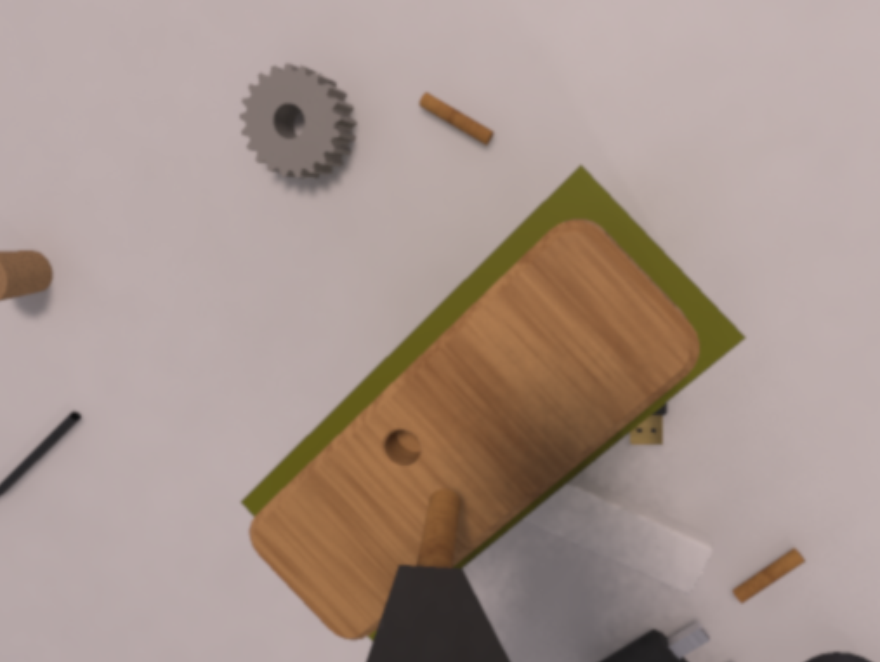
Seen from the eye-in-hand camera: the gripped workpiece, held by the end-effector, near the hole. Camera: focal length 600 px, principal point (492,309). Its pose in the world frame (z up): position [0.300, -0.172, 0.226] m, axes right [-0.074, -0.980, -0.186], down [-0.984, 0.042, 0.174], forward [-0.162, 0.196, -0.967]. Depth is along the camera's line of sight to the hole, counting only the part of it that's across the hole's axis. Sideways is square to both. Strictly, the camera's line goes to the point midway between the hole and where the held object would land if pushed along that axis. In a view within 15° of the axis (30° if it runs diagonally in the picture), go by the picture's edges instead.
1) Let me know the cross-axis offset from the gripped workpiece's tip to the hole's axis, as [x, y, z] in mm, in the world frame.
[8.2, 8.9, 0.0]

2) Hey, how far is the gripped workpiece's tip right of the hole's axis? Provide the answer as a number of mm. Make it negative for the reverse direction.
12.1

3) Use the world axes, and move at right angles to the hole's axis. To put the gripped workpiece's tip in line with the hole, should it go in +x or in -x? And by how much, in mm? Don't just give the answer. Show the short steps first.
Move right ≈ -12.1 mm, along [-0.60, -0.80, 0.00]
Move away from the camera ≈ -1.1 mm, along [-0.80, 0.60, 0.00]
x: -12.1 × -0.6 + -1.1 × -0.8 = 8.1 mm
Final answer: 8.1 mm +x

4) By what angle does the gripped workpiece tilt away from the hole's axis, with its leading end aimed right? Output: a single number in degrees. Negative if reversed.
-15

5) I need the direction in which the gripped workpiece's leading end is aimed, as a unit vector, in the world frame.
[0.27, 0.12, -0.96]

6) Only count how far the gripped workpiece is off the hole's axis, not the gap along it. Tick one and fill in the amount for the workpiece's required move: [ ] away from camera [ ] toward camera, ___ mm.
Toward camera, 1.1 mm

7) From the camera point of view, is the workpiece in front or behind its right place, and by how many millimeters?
Behind, 1.1 mm

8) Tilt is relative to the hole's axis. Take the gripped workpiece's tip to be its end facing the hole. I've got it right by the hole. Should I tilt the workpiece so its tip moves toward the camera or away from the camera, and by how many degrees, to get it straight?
Tip away from the camera, 9°

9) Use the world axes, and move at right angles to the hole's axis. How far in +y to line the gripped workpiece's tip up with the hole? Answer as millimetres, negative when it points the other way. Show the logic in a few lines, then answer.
Move right ≈ -12.1 mm, along [-0.60, -0.80, 0.00]
Move away from the camera ≈ -1.1 mm, along [-0.80, 0.60, 0.00]
y: -12.1 × -0.8 + -1.1 × 0.6 = 9.0 mm
Final answer: 9.0
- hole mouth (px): (401,449)
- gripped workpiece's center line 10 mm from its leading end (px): (437,544)
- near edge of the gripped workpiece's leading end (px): (452,491)
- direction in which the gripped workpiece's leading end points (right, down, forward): [0.04, -0.43, 0.90]
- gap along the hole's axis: 4.3 mm
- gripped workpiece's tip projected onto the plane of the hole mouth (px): (450,490)
